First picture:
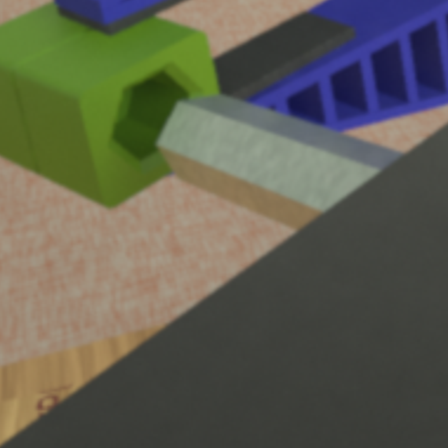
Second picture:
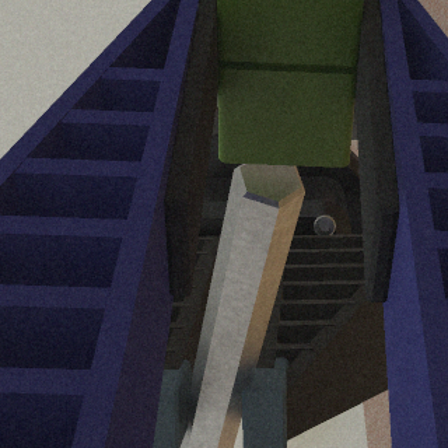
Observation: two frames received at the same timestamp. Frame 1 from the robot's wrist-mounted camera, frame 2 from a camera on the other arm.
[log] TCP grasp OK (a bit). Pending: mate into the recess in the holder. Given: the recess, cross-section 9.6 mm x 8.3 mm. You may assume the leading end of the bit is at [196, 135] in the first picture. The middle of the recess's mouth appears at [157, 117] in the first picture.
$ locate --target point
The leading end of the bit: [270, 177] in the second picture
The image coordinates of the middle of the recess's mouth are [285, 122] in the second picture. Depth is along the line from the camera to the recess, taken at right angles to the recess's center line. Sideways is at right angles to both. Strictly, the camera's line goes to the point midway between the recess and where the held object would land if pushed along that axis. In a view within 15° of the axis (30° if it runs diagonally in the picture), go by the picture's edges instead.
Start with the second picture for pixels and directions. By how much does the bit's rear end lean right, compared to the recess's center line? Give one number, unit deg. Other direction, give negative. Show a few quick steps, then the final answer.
Tip at [270, 177]
50 mm back along its center line: [216, 402]
If it were straight, that would be at [262, 442]
The difference has a component of 49.0 px left
At about 6.75 px/mm, that's 49.0 / 6.75 = 7.3 mm
Its rear end leans asin(7.3 / 50) = 8° that way, so its tip points right
So: -8
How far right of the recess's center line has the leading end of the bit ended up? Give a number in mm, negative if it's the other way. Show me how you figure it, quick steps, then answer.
Tip at [270, 177], recess at [285, 122]
Gap along the axis ≈ 9.2 mm
Pushed straight in, it lands at [272, 113]
Its miss has a component of 13.7 px left
Scale that way ≈ 9.09 px/mm
Offset = 13.7 / 9.09 = 1.5 mm
So: -1.5
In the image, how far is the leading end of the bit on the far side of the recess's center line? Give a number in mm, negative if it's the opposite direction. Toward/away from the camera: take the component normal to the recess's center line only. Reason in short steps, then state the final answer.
The second picture: tip at [270, 177], recess at [285, 122]
The first picture: tip at [196, 135], recess at [157, 117]
Let g be the gap along the axis, d the offset away from the second picture's camera, and s the offset to the right in the second picture
s ≈ -1.5 mm
In the second picture it looks 6.5 mm out along the axis: 0.81 g - 0.58 d - 0.01 s = 6.5
In the first picture it looks 0.1 mm across the axis (down is positive): 0.72 d + 0.7 s = 0.1
Solving: g = 9.1 mm, d = 1.6 mm
So: +1.6
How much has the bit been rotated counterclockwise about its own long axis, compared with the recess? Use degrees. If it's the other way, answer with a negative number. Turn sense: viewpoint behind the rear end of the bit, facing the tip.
-17
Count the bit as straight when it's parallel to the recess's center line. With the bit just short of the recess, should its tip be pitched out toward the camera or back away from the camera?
Back away from the camera
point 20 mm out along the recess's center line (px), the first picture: [285, 168]
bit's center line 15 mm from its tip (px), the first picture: [277, 165]
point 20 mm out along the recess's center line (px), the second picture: [280, 255]
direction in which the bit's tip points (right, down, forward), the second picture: [0.20, -0.71, -0.67]
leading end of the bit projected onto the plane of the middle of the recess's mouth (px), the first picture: [140, 112]
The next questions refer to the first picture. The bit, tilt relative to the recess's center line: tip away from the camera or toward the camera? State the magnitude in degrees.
11° away
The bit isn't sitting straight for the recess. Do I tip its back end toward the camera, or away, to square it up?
Away
